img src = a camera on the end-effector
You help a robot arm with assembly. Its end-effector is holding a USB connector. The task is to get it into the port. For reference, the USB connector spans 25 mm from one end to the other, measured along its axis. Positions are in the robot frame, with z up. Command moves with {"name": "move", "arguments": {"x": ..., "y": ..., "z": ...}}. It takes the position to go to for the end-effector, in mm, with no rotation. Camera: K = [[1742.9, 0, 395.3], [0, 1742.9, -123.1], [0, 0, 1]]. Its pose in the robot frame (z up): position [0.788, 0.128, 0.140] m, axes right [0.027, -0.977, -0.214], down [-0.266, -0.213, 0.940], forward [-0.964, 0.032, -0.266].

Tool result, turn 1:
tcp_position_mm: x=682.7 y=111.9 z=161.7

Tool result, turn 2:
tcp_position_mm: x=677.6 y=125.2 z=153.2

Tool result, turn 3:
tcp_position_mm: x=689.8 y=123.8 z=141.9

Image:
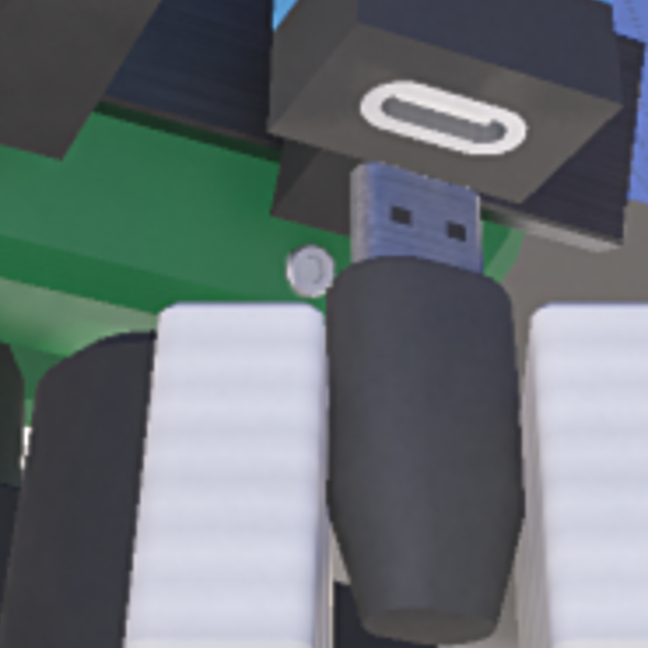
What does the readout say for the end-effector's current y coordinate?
123.8 mm

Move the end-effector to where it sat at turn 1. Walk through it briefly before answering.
Now at x=689.8 y=123.8 z=141.9
Move by x=-7.1 y=-11.9 z=19.8
x: 689.8 - 7.1 = 682.7
y: 123.8 - 11.9 = 111.9
z: 141.9 + 19.8 = 161.7
Answer: {"name": "move", "arguments": {"x": 682.7, "y": 111.9, "z": 161.7}}

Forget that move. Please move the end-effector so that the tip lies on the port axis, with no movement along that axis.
{"name": "move", "arguments": {"x": 687.9, "y": 121.7, "z": 142.5}}
